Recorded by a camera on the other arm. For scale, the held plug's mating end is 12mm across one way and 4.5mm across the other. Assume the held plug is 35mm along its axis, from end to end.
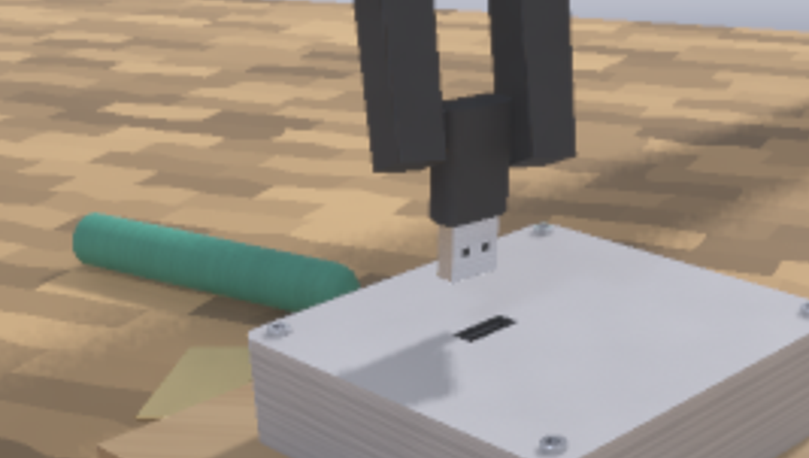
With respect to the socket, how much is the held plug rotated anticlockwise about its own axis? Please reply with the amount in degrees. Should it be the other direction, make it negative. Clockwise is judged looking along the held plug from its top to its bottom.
-1
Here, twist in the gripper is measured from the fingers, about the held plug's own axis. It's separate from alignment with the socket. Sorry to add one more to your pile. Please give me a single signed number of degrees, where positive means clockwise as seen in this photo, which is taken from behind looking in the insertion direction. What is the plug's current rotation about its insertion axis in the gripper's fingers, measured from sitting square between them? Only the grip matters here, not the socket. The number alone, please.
-23
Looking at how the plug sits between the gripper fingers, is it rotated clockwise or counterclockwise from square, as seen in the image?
Counterclockwise
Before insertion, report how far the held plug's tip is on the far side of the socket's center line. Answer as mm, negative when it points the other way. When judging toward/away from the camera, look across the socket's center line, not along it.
+2.1
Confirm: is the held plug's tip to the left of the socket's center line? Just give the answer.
Yes
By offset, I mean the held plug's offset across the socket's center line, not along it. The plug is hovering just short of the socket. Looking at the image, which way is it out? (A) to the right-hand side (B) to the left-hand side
B
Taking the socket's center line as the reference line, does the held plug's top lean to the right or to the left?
Right
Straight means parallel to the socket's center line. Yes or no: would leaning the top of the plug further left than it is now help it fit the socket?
yes
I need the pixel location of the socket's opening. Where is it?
(485,328)
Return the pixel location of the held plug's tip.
(466,273)
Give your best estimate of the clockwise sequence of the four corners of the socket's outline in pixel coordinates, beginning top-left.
(454,335), (499,316), (516,322), (471,341)
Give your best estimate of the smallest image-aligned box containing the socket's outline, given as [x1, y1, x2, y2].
[454, 316, 516, 341]
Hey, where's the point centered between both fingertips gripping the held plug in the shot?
(474,164)
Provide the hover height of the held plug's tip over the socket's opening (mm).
11.0 mm
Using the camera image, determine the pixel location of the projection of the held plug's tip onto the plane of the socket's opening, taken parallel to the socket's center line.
(469,325)
